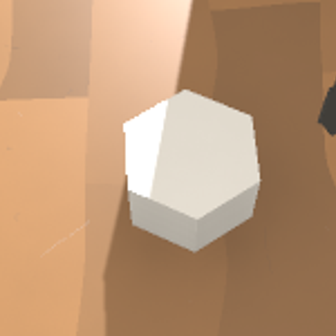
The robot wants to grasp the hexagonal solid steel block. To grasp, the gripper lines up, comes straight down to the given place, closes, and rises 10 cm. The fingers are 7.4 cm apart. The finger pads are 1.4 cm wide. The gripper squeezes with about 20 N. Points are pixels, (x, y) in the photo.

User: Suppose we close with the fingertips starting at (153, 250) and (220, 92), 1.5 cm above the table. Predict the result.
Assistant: It's held firmly, and lifts cleanly.
